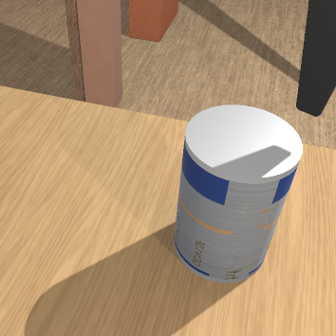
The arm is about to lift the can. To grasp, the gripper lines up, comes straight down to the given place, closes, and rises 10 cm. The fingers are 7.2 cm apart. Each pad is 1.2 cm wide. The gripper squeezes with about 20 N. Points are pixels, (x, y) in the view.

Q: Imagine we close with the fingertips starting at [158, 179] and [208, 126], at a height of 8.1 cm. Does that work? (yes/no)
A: no
